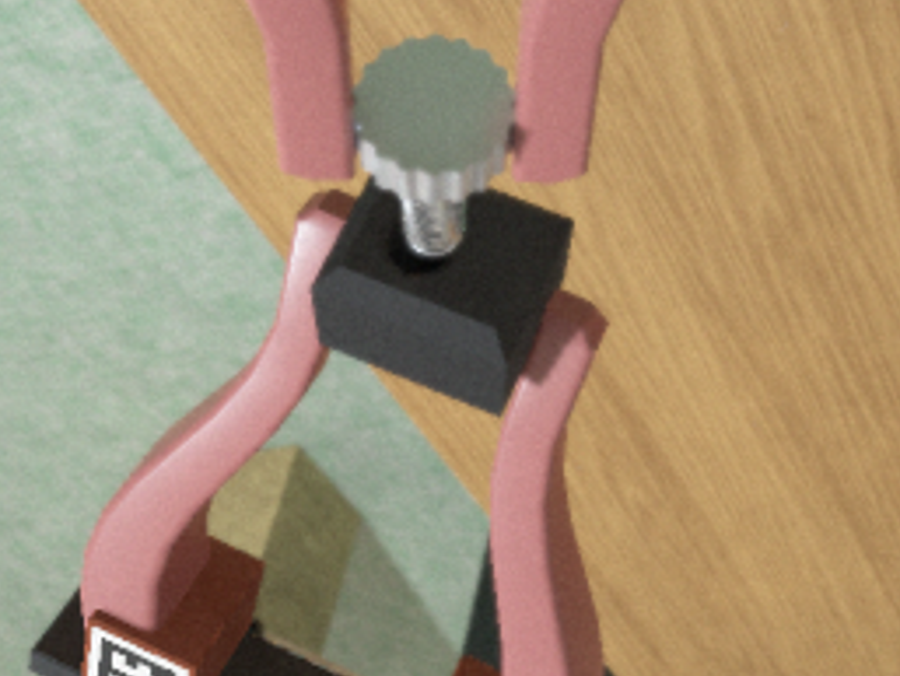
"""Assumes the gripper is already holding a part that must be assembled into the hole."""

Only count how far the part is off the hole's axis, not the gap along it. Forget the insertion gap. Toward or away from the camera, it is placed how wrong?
Too much toward the camera
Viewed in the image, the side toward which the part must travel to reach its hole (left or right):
Left
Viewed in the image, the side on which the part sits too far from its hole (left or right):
Right
